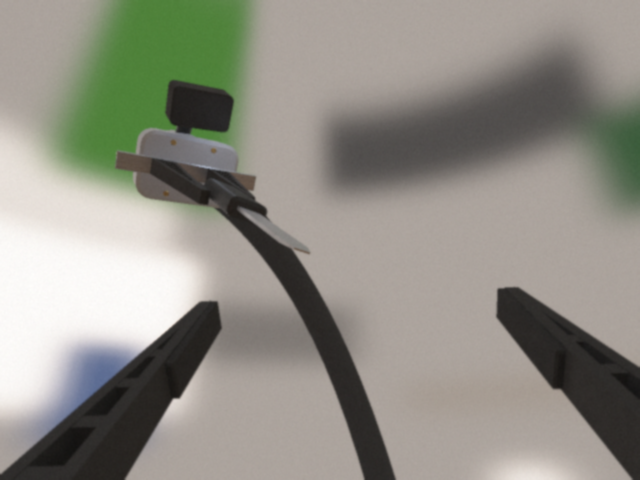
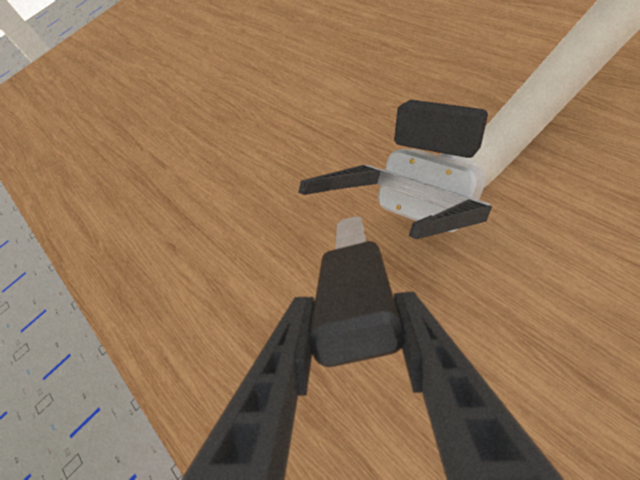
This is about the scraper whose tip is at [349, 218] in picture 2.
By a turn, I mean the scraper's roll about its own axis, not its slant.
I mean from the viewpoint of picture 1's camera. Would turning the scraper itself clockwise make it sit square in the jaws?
no
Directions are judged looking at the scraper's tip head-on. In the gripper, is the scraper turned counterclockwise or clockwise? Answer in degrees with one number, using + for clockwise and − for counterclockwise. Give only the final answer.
11.5
